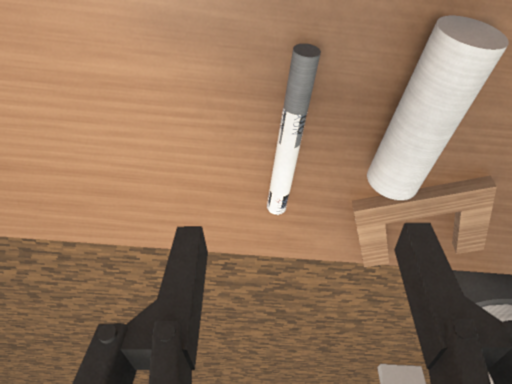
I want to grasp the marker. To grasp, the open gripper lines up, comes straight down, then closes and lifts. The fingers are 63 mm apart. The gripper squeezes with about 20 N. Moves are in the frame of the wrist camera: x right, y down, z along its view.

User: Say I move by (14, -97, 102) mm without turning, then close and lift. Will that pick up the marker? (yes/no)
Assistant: yes

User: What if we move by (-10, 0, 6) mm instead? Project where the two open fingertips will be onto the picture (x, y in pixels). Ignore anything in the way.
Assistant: (179, 237) and (363, 235)

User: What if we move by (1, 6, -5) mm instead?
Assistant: (205, 262) and (406, 259)
